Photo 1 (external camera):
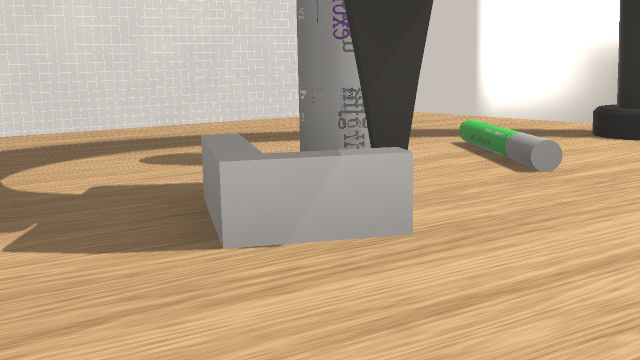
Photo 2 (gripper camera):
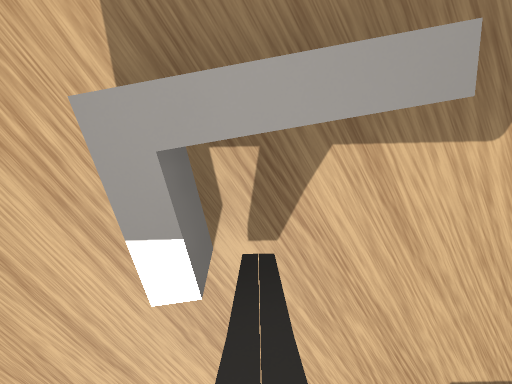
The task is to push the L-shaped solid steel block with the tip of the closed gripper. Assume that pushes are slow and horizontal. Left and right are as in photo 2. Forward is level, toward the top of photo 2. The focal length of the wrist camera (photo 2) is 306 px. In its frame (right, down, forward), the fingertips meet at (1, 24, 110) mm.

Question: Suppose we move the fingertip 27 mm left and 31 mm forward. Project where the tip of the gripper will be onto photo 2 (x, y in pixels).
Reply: (174, 178)

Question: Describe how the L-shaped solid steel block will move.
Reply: It slides, and turns clockwise by about 15° (seen from above).
